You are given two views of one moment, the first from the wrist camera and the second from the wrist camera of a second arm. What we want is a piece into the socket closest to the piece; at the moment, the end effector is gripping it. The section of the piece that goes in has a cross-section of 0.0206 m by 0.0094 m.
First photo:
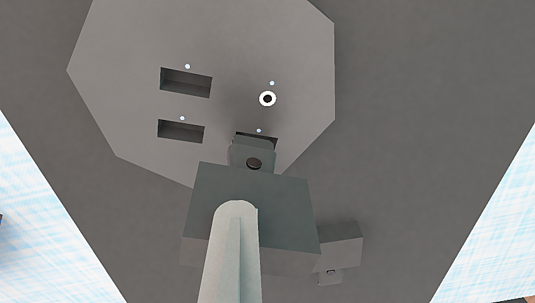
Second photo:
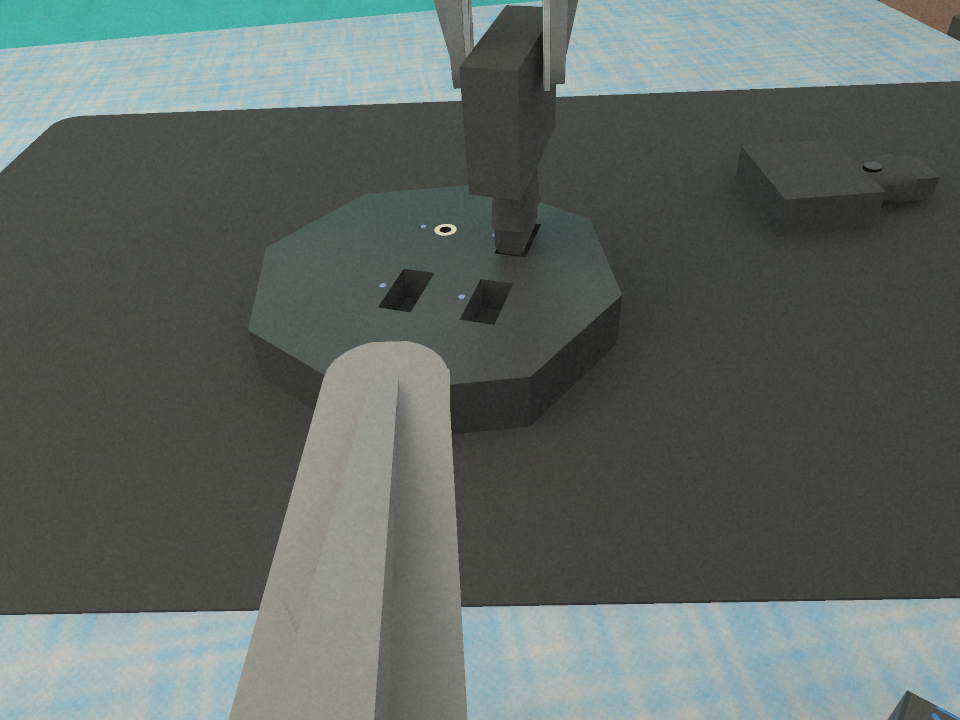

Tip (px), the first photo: (251, 143)
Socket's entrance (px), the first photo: (255, 143)
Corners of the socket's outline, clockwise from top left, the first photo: (236, 131), (278, 138), (272, 154), (232, 148)
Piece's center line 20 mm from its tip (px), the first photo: (251, 168)
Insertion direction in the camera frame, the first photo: [-0.08, -0.61, 0.79]
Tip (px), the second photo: (516, 239)
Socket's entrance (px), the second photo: (518, 238)
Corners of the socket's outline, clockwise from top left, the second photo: (511, 220), (541, 224), (525, 257), (494, 253)
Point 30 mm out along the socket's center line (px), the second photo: (517, 156)
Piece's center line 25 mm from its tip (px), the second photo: (515, 174)
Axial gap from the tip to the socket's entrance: 0.6 mm
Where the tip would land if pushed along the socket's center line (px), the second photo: (516, 241)
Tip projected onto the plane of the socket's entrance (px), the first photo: (251, 142)

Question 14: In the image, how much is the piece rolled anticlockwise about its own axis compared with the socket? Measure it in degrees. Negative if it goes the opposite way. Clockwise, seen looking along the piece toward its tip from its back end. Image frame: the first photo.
0.1

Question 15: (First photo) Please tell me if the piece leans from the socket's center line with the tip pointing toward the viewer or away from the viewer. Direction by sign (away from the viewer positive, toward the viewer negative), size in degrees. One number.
0.7

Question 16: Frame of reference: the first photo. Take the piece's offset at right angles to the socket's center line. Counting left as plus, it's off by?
1.8 mm

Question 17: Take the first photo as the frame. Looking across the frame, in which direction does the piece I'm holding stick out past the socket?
To the left.

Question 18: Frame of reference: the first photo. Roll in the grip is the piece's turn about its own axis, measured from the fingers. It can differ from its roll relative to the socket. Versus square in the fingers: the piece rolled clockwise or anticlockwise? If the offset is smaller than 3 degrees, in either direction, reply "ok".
Clockwise

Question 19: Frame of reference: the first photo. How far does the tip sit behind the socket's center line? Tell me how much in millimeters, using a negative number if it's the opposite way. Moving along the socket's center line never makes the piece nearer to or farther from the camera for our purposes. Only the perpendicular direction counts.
-0.5

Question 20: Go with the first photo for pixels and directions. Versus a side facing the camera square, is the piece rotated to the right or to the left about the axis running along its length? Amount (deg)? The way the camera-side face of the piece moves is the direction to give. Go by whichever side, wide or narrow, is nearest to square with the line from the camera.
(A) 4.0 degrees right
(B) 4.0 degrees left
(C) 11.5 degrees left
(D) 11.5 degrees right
D

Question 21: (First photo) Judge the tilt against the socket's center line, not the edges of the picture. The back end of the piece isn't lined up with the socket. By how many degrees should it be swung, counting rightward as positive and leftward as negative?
+3.0°
